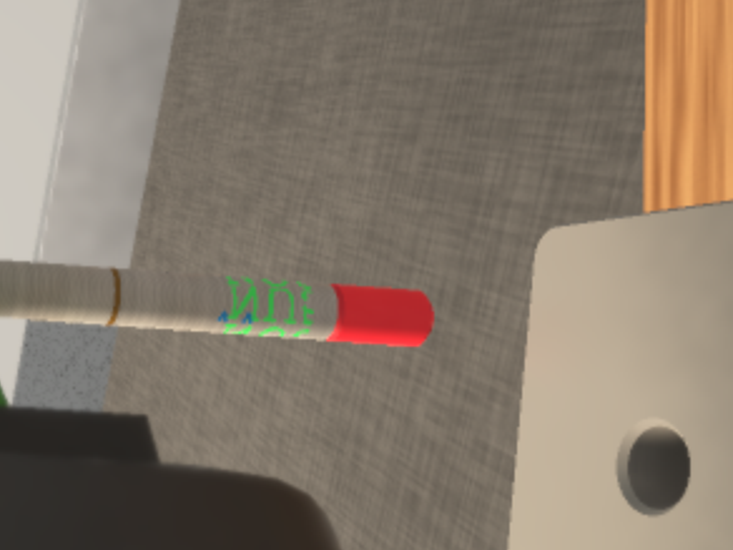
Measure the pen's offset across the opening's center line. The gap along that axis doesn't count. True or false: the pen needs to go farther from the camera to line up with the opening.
False
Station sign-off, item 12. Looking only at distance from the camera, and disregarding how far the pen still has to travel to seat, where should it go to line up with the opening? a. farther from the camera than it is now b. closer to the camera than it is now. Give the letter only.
b
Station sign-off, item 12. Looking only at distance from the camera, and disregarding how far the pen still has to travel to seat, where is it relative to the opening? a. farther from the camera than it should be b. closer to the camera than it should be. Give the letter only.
a
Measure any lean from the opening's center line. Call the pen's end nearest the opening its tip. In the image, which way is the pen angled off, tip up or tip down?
Tip up
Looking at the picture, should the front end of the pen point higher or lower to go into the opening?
lower
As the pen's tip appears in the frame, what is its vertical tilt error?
Tip tilted up
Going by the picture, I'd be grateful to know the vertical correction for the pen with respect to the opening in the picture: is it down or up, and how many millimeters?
Down, 14 mm
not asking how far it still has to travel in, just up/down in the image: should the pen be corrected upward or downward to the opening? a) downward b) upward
a
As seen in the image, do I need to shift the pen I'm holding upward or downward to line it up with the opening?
downward
